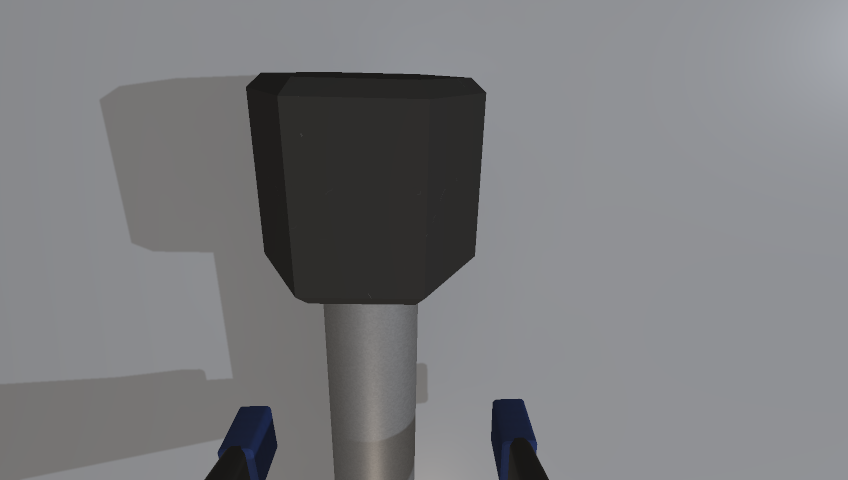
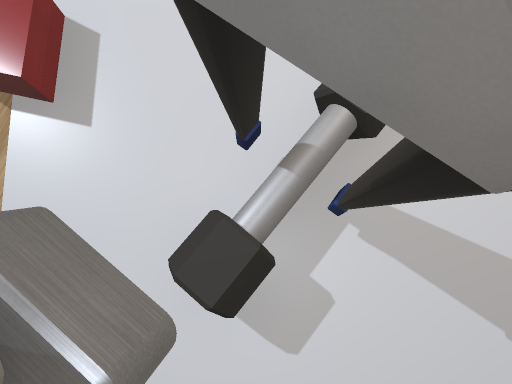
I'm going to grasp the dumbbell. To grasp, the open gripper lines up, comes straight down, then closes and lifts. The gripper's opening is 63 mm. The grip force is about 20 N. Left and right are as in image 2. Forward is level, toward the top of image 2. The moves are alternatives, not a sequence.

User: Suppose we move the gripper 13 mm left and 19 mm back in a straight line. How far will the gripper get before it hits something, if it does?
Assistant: All the way

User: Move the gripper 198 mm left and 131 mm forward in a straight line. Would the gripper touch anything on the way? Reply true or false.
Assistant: true

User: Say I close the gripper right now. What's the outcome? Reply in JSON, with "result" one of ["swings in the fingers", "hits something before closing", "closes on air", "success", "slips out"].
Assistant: {"result": "success"}

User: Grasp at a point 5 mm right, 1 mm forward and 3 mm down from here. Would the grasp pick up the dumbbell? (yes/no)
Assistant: yes

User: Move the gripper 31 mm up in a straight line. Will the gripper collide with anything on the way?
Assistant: No
